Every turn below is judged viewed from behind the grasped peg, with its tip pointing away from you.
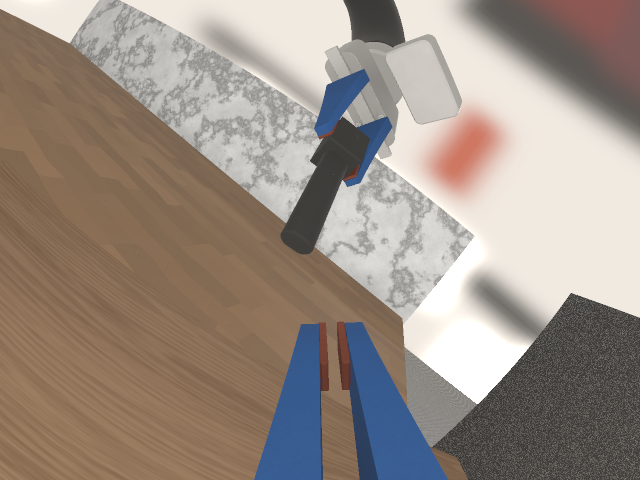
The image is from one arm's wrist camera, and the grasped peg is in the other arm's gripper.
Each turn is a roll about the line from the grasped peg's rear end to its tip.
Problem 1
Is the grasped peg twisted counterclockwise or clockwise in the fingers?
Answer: clockwise

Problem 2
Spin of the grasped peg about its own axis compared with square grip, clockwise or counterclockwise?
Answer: clockwise
